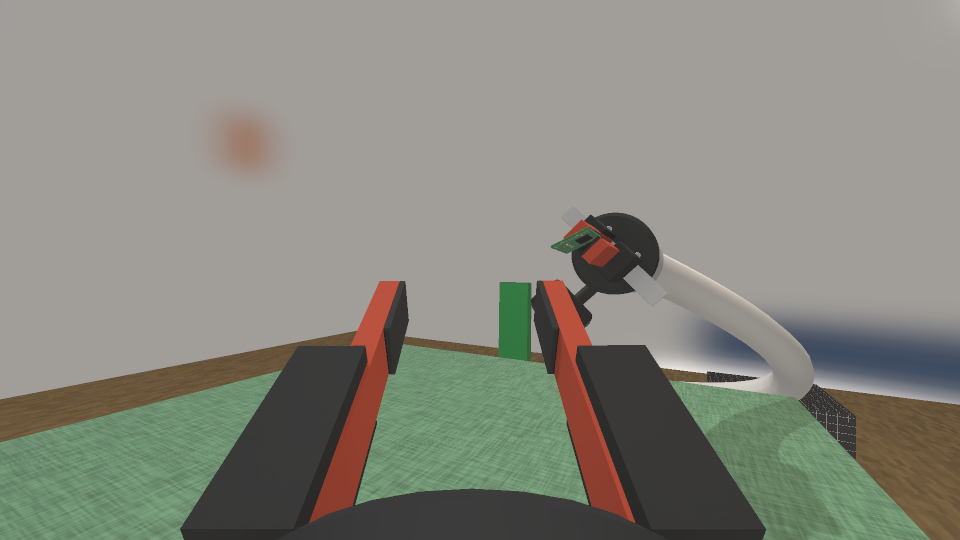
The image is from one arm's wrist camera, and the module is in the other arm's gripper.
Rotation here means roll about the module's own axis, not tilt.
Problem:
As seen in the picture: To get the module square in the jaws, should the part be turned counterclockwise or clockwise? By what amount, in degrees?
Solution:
Counterclockwise, 19°

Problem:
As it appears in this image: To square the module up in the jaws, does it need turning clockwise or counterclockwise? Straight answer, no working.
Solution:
Counterclockwise

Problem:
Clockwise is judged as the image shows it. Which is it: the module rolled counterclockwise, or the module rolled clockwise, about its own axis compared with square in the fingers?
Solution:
Clockwise

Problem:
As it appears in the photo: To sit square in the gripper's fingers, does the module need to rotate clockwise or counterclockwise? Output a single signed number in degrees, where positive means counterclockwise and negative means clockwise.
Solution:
19
